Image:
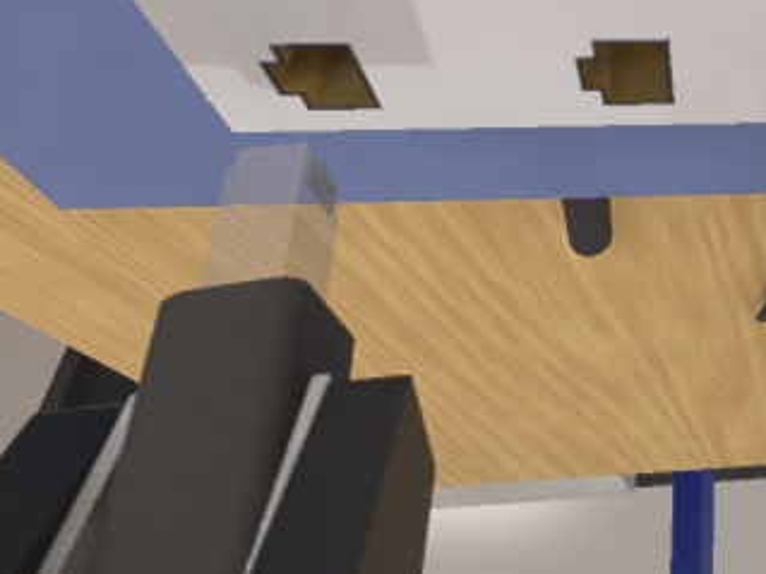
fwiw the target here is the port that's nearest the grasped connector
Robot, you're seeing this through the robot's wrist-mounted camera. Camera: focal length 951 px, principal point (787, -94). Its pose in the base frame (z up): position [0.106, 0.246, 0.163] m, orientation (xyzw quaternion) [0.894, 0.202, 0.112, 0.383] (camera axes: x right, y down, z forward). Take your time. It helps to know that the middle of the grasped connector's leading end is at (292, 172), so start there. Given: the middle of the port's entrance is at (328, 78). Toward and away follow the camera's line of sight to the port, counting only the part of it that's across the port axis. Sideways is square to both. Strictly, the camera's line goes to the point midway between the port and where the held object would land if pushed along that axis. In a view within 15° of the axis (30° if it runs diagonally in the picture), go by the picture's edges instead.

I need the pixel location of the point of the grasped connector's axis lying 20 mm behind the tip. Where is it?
(254, 373)

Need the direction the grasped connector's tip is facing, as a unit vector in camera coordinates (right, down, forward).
[-0.17, -0.73, 0.66]

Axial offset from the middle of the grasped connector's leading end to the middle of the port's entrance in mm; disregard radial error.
12 mm

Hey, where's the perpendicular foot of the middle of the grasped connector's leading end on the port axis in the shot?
(295, 175)

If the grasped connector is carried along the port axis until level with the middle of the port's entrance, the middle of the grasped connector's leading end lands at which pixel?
(325, 74)

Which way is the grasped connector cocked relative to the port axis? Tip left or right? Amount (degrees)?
6.8° left

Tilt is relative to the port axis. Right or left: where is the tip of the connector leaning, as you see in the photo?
left

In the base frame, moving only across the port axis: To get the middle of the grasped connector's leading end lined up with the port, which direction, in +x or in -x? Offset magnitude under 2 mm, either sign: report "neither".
neither

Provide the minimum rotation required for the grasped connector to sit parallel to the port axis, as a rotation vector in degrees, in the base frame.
[3, -7, 0]

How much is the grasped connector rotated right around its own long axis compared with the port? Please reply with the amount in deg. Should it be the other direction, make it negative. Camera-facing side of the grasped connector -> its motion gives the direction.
0.0

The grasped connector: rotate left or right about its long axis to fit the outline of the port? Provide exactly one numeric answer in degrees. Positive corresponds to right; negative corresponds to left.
0.0

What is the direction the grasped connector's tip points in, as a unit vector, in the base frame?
[-0.12, -0.04, -0.99]
